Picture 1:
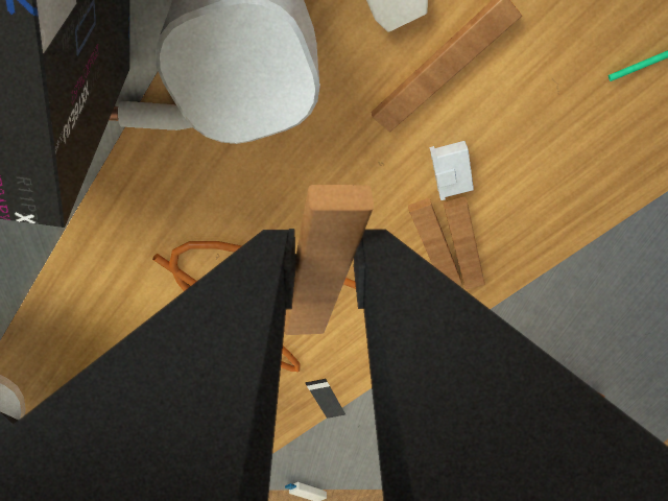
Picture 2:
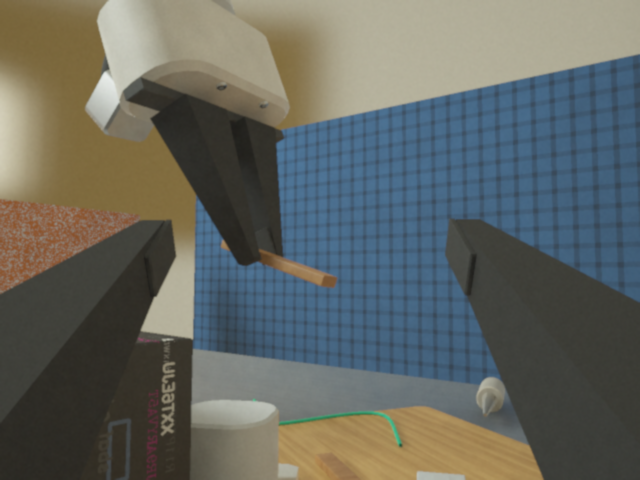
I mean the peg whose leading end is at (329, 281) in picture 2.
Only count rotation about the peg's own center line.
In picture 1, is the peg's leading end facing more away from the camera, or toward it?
Away

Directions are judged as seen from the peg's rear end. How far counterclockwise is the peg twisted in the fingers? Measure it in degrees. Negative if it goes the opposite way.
5
